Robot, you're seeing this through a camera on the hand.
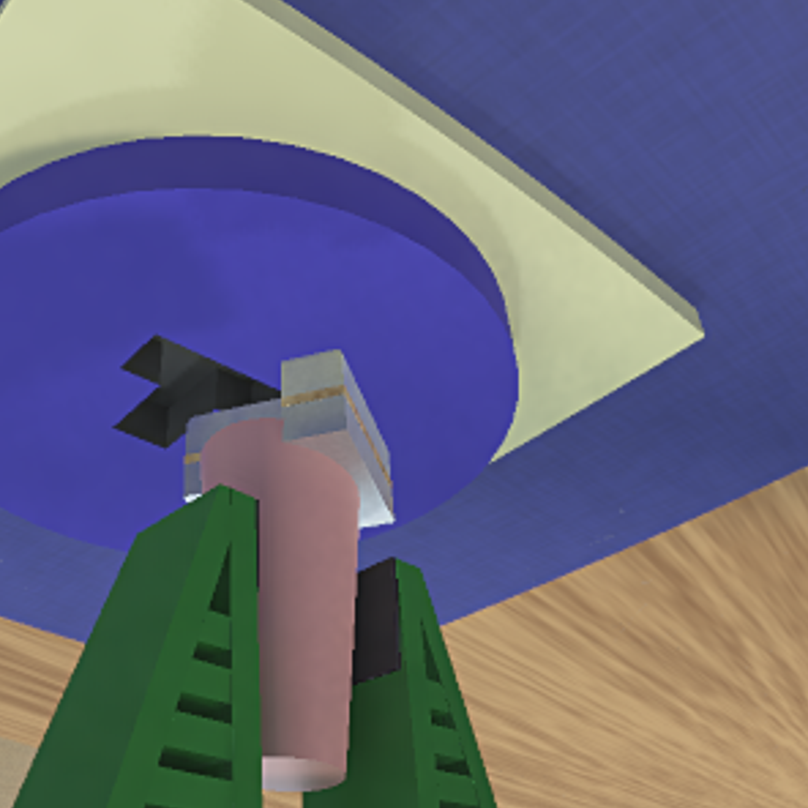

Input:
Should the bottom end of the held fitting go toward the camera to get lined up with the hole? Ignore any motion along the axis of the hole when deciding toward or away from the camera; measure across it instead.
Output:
No
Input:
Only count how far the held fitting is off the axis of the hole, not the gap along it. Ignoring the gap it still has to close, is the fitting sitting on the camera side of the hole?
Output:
Yes
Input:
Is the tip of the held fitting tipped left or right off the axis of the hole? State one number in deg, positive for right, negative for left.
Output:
-0.4
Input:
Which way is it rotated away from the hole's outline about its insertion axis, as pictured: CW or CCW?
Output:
CW
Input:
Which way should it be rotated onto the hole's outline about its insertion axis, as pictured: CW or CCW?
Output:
CCW
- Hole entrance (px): (179, 404)
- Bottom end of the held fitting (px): (280, 416)
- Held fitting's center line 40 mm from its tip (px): (285, 713)
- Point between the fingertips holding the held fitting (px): (283, 552)
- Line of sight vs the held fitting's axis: 55.4°
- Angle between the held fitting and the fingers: 1.0°
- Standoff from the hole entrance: 22.4 mm
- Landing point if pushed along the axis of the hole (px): (279, 289)
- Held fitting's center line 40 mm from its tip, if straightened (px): (283, 713)
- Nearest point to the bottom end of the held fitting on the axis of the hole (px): (173, 521)
